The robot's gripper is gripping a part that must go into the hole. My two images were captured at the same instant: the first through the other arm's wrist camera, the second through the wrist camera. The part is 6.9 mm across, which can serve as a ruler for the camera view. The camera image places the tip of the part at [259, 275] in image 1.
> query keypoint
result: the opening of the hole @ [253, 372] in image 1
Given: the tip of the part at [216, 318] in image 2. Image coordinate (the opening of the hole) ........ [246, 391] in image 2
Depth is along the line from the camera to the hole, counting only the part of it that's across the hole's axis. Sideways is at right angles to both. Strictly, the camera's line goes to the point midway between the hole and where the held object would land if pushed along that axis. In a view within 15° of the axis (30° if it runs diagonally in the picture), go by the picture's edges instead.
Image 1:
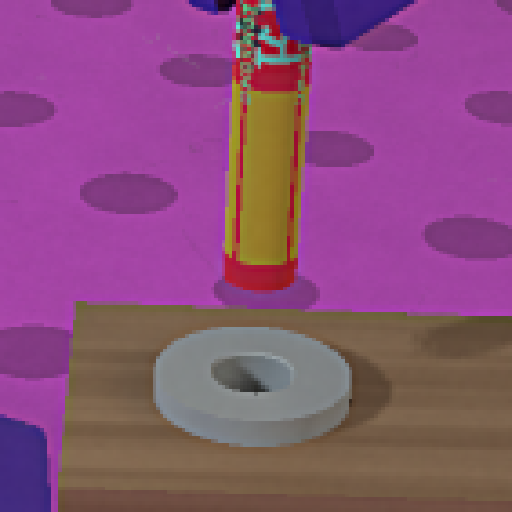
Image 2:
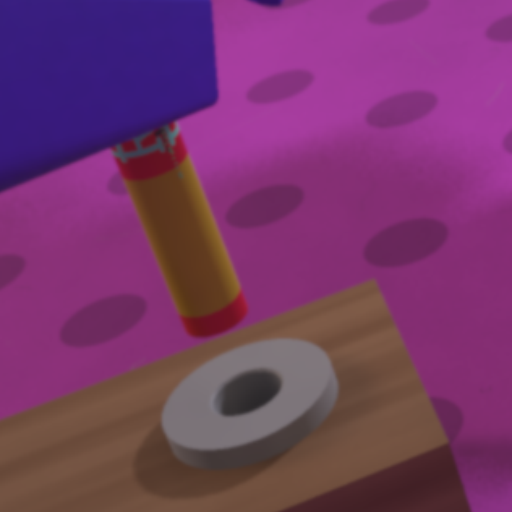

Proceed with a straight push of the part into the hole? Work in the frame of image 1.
Yes. It's lined up and straight, so slide it straight in.
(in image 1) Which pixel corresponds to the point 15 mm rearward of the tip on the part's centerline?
[268, 124]
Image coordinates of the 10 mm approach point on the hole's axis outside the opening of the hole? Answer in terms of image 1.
[258, 277]
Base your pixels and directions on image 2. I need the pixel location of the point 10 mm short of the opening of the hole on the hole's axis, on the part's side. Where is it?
[217, 317]
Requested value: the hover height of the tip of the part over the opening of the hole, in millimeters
10
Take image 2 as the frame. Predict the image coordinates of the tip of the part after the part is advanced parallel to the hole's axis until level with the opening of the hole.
[246, 393]
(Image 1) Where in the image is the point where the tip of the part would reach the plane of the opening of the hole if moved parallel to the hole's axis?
[254, 370]
